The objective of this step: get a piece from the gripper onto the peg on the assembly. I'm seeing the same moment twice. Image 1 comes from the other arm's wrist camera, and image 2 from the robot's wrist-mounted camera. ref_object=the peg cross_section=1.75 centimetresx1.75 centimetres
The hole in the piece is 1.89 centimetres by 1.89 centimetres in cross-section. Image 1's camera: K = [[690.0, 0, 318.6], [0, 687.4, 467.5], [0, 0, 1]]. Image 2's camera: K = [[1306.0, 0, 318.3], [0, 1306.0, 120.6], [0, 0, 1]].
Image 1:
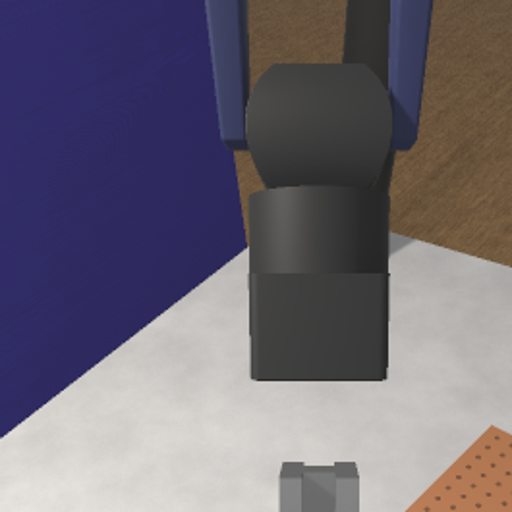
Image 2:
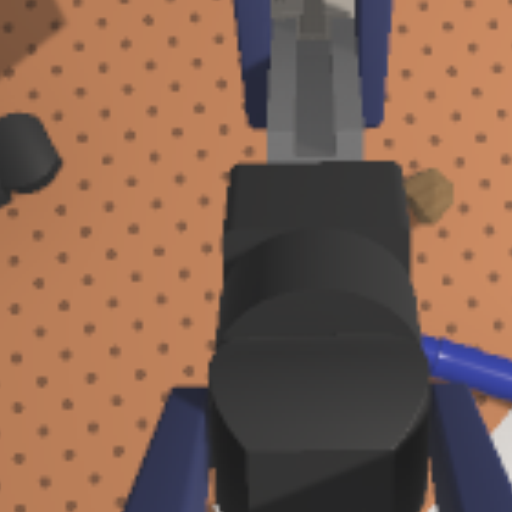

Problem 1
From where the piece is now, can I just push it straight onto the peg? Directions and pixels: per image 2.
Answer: Yes. It's lined up and straight, so guide it straight on.
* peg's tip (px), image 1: [319, 469]
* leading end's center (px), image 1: [319, 375]
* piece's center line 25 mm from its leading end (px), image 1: [319, 258]
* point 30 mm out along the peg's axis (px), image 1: [319, 336]
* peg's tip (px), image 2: [315, 174]
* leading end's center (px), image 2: [316, 236]
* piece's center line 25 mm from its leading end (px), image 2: [318, 322]
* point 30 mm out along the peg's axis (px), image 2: [317, 263]
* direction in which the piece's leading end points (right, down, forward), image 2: [-0.01, -0.44, 0.90]
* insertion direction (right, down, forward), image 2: [-0.01, -0.44, 0.90]
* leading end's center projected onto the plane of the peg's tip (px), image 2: [315, 174]
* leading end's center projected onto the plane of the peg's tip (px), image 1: [319, 469]
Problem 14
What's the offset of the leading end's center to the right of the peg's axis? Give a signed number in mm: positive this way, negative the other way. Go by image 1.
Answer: 0.0
